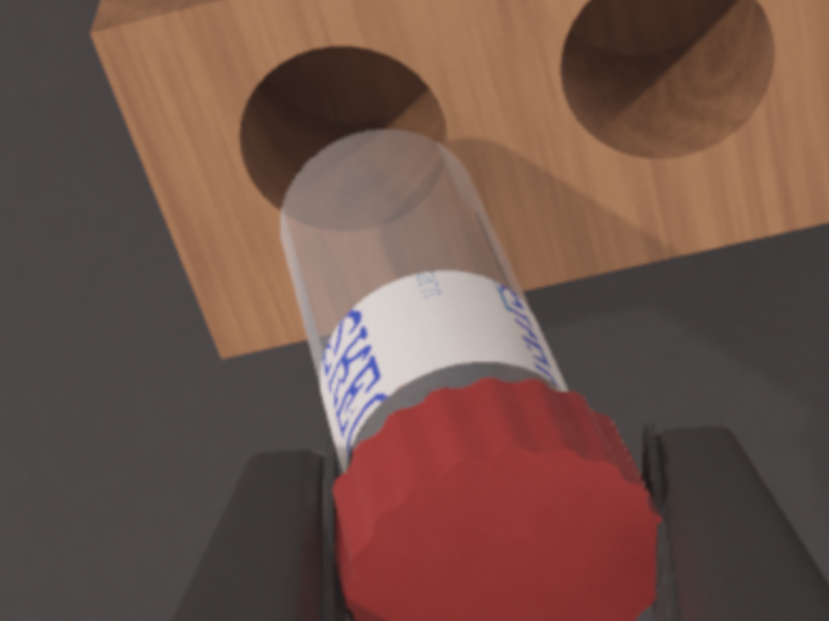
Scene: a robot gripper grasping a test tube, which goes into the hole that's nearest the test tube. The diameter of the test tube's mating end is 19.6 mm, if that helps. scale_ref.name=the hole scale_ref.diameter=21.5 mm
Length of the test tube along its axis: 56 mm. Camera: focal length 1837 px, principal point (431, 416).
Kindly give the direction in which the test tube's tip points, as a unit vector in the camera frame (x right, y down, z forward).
[-0.20, -0.58, 0.79]
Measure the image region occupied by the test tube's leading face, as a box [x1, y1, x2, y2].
[289, 134, 464, 291]
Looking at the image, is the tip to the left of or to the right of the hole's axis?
right
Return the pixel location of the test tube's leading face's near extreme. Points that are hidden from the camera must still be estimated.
(381, 134)
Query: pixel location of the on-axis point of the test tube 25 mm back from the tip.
(427, 353)
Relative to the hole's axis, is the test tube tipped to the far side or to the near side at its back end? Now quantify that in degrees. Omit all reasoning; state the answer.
1° to the near side
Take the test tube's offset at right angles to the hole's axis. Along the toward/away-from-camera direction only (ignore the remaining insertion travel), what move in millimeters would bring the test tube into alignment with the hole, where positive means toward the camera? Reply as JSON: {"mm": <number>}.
{"mm": 2}
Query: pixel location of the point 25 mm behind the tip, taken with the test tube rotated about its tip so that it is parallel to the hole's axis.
(373, 360)
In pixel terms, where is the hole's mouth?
(343, 141)
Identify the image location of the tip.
(377, 214)
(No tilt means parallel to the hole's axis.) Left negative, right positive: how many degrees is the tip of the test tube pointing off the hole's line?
-11°
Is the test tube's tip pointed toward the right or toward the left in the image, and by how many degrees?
Toward the left, 11°
